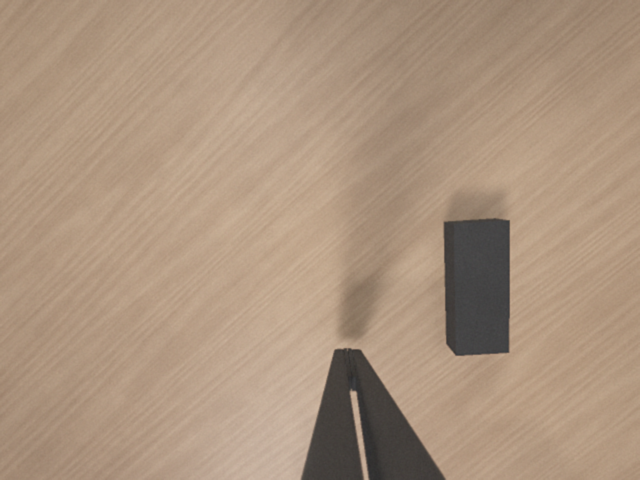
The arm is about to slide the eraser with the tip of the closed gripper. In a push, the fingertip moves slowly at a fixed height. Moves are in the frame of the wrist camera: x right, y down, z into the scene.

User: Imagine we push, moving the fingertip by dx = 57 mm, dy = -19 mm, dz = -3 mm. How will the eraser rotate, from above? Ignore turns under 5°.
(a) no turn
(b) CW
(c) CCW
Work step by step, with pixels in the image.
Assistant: The push goes from (347, 354) to (492, 309).
In the image, it goes mostly right.
The center of mass is at (475, 286).
The push's line passes below the center of mass.
Pushing right, below the center of mass, turns it counterclockwise.
Answer: c
